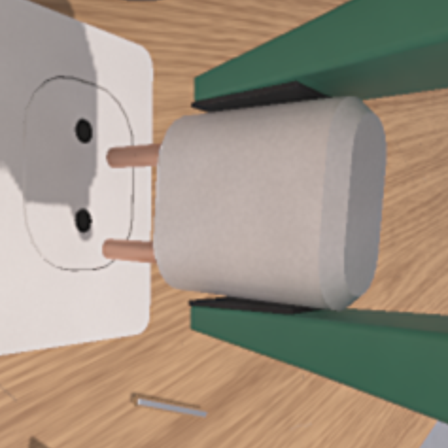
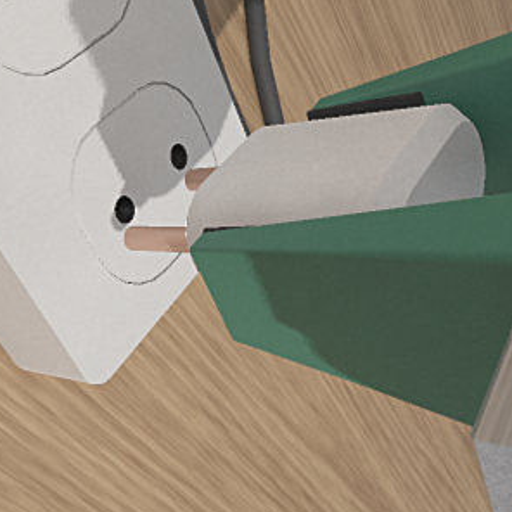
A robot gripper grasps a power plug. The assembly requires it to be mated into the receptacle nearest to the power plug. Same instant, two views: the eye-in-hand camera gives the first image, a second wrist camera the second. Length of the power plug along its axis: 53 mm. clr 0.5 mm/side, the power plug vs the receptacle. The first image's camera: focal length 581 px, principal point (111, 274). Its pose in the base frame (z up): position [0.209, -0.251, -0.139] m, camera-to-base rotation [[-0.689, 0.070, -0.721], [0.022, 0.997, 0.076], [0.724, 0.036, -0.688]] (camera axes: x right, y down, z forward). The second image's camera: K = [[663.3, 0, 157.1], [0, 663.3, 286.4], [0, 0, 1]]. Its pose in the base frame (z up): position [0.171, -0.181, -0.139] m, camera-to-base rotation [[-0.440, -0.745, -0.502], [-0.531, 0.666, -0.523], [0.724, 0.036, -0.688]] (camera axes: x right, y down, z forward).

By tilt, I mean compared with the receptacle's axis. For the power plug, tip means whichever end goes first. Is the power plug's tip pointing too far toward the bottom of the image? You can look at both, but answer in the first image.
No

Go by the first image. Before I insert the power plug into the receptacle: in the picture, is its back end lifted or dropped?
Dropped

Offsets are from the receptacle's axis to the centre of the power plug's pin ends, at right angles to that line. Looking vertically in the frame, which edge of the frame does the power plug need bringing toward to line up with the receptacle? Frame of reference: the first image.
The top edge

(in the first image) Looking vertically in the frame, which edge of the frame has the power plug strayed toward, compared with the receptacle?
The bottom edge

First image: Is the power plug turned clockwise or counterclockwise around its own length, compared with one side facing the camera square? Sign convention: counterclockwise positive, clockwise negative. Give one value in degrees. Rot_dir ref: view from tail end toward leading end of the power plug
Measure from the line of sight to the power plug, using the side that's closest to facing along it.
-3

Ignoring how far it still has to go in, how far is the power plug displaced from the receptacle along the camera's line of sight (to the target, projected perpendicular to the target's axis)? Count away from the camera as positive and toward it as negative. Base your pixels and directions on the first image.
+1.4 mm

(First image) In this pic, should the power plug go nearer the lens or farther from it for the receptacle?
Nearer
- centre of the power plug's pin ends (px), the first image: (109, 203)
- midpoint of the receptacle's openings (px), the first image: (83, 176)
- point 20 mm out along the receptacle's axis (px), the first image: (156, 167)
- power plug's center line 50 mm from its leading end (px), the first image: (347, 205)
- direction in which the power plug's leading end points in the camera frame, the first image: [-0.72, -0.09, 0.68]
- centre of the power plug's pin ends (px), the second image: (161, 208)
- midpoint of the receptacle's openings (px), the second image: (153, 182)
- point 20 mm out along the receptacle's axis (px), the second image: (235, 174)
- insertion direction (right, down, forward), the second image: [-0.72, -0.04, 0.69]
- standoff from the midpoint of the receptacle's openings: 5.5 mm
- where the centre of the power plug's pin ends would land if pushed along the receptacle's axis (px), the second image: (140, 209)
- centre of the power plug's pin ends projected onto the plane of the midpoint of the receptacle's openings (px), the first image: (91, 204)
